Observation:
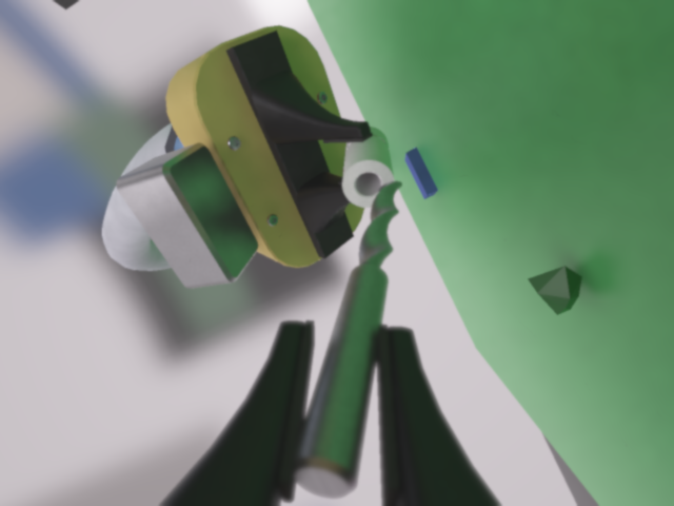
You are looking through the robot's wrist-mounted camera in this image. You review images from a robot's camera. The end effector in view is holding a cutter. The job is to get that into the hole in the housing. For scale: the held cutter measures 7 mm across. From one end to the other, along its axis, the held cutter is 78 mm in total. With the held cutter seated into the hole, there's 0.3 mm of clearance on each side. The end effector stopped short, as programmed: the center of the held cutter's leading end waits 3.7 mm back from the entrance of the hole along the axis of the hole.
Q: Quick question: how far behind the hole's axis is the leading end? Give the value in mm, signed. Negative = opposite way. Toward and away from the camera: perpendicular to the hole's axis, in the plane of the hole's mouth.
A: 0
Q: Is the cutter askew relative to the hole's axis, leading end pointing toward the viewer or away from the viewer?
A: Away
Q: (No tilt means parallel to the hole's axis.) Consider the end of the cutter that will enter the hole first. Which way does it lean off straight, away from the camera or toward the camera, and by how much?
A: Away from the camera, 5°
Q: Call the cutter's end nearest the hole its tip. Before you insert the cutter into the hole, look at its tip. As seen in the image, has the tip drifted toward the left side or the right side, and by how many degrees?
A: The right side, 8 degrees
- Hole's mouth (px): (368, 185)
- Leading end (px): (390, 187)
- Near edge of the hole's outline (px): (367, 172)
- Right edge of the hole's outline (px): (381, 183)
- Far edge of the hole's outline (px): (369, 196)
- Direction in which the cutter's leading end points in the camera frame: [0.21, -0.53, 0.82]
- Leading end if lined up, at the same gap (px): (368, 190)
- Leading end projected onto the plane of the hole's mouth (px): (389, 181)
